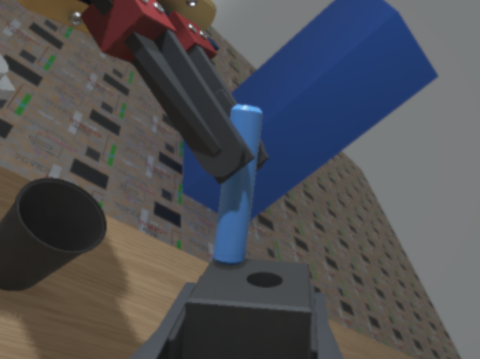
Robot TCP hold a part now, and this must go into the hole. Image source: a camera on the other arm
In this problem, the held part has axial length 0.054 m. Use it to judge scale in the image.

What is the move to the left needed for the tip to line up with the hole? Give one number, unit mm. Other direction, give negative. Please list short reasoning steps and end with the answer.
Tip at [228, 262], hole at [264, 279]
Gap along the axis ≈ 0.9 mm
Pushed straight in, it lands at [228, 264]
Its miss has a component of 37.3 px to the left
Scale that way ≈ 3.01 px/mm
Offset = 37.3 / 3.01 = 12.4 mm
Answer: -12.4
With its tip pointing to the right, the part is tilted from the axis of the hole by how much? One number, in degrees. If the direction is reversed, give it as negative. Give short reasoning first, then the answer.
Tip at [228, 262]
50 mm back along its center line: [246, 119]
If it were straight, that would be at [238, 118]
The difference has a component of 6.7 px to the right
At about 2.98 px/mm, that's 6.7 / 2.98 = 2.2 mm
Its back end leans asin(2.2 / 50) = 3° that way, so its tip points to the left
Answer: -3
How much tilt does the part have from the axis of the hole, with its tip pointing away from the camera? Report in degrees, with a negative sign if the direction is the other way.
-5
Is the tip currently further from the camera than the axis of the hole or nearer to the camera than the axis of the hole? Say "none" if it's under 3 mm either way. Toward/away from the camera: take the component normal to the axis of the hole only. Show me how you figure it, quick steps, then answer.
Tip at [228, 262], hole at [264, 279]
Gap along the axis ≈ 0.9 mm
Pushed straight in, it lands at [228, 264]
Its miss has a component of 13.7 px further from the camera
Scale that way ≈ 1.21 px/mm
Offset = 13.7 / 1.21 = 11.3 mm
Answer: Further
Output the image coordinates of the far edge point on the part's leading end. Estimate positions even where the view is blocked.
[229, 258]
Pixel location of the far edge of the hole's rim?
[264, 272]
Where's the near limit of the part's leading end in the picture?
[227, 265]
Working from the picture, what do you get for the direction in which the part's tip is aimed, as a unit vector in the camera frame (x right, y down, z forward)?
[-0.12, 0.99, 0.01]
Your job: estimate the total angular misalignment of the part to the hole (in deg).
6 degrees
